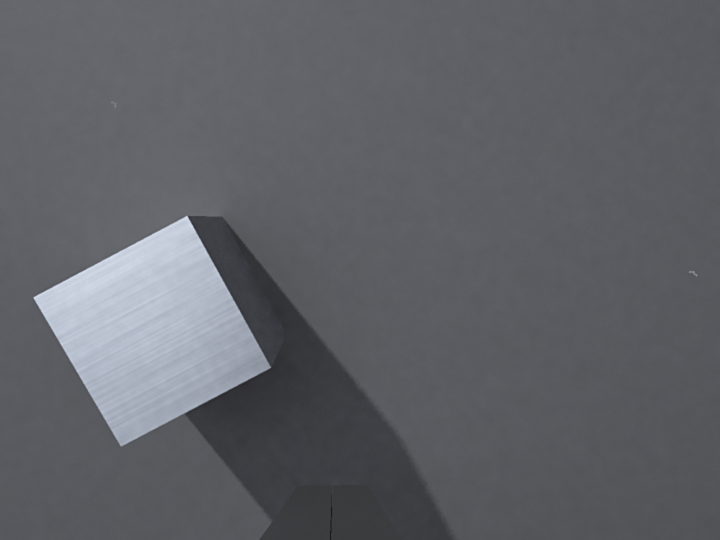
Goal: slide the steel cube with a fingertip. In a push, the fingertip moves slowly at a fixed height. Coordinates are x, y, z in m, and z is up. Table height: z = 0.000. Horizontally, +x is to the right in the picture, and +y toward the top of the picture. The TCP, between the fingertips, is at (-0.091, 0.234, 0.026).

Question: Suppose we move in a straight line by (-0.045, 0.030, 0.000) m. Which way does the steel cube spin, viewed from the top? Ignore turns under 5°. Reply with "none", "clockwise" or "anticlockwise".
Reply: clockwise
